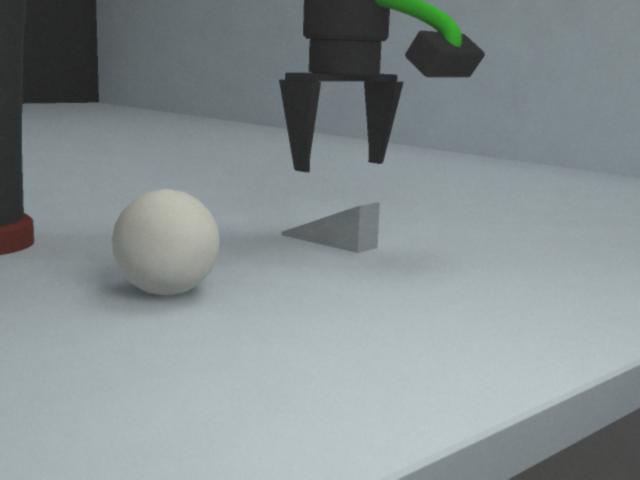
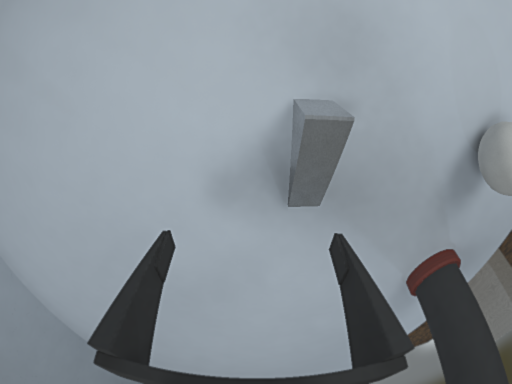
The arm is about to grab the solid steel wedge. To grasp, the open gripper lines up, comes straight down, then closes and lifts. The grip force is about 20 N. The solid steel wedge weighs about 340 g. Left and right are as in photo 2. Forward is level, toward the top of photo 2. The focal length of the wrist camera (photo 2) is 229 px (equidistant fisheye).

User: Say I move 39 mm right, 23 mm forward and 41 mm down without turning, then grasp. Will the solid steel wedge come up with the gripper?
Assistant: Yes

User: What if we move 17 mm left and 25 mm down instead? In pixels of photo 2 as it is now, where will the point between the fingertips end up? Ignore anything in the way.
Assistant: (226, 212)

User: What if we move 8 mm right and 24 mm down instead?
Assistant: (264, 213)

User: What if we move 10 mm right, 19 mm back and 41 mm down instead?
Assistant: (266, 217)

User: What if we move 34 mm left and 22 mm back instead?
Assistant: (198, 264)

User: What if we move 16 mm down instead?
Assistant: (252, 222)

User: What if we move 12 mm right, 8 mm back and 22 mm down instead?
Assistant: (271, 224)
